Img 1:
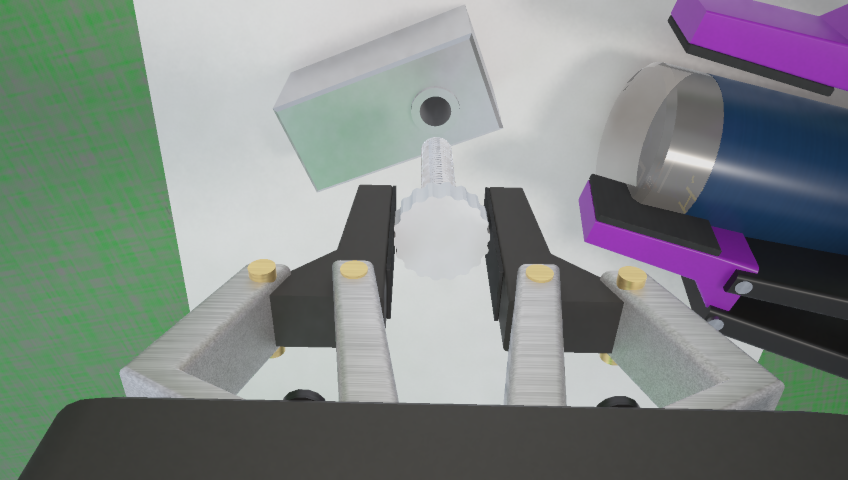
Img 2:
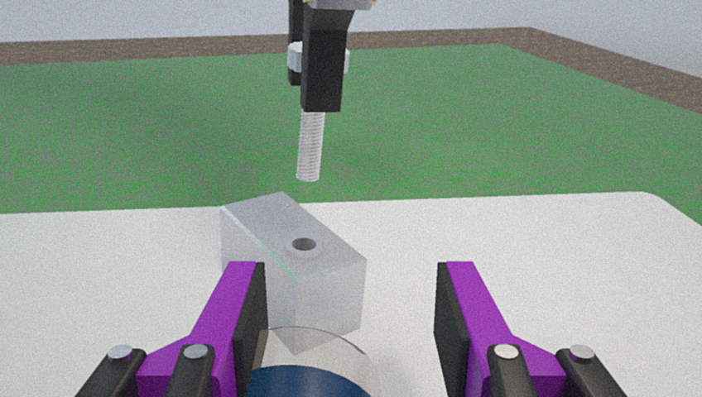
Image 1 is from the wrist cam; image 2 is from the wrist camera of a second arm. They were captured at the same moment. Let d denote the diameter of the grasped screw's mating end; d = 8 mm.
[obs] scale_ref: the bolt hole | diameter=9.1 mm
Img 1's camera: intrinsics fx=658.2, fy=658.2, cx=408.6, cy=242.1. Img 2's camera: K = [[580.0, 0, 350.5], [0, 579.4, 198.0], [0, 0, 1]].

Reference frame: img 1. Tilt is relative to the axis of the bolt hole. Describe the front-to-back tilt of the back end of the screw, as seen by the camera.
Leaning toward the camera
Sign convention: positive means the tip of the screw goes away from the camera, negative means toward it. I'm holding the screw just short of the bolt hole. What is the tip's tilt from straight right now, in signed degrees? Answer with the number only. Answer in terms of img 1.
2
